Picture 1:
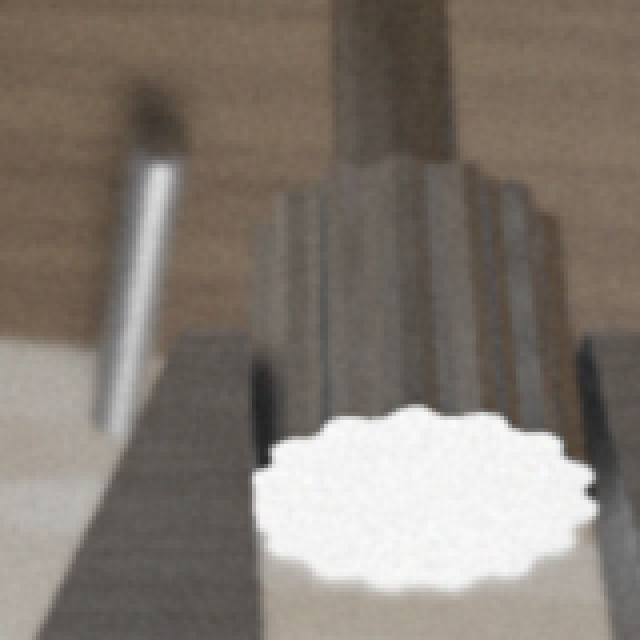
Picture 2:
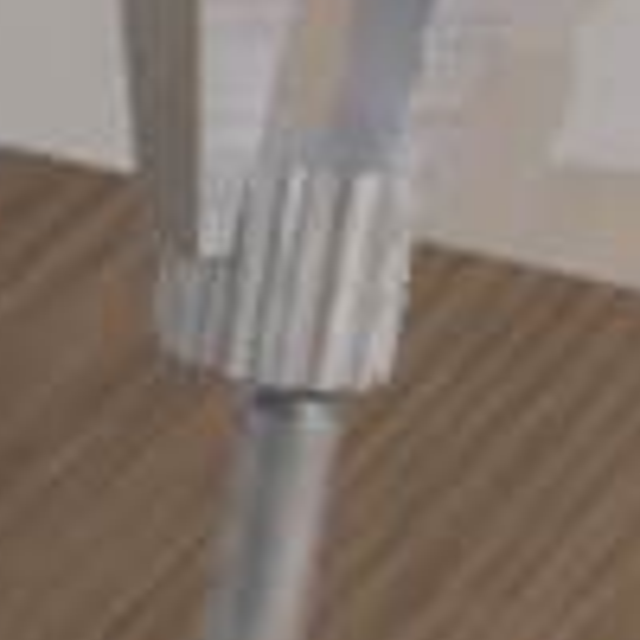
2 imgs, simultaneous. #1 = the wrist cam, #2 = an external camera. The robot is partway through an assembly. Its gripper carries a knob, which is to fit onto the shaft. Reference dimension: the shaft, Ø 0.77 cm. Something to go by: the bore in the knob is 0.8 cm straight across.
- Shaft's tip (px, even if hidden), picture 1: (400, 252)
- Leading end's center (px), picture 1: (405, 255)
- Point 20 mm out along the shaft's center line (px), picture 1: (415, 558)
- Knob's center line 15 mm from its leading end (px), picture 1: (416, 485)
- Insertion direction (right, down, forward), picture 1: [0.06, -0.77, 0.64]
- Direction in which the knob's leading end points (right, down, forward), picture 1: [0.06, -0.77, 0.64]
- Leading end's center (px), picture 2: (272, 352)
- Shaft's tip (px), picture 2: (294, 390)
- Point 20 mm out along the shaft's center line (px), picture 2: (340, 126)
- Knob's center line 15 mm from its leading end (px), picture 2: (306, 154)
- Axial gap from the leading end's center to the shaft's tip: 2.1 mm
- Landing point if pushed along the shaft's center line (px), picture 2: (267, 380)
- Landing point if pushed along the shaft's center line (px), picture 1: (403, 226)

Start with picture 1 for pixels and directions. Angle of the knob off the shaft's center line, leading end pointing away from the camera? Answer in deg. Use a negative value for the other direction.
0

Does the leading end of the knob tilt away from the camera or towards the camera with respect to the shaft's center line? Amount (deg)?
0°

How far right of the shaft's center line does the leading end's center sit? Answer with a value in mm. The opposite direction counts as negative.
+0.3

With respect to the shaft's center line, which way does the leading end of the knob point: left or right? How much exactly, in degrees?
0°

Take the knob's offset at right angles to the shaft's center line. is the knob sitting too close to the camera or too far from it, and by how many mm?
too close to the camera, 2.5 mm

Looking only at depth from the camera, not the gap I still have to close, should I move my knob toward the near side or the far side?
Toward the far side.
